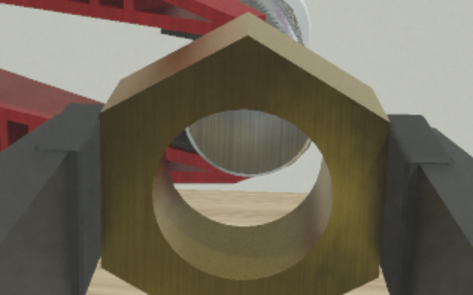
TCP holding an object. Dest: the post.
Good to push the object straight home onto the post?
Not yet. Shift the object 0.9 mm right and 2.5 mm toward the camera. Then guide it straight on.

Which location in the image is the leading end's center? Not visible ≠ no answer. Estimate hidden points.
[243, 152]

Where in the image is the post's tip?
[250, 113]

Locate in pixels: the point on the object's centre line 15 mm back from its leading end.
[242, 183]

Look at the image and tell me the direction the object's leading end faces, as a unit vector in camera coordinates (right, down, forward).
[0.02, -0.25, 0.97]

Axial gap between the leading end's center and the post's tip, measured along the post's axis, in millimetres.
Hard to tell from nearly end-on: roughly 10 to 28 mm. A side view would help.

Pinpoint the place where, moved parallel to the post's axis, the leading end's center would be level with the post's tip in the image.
[244, 127]
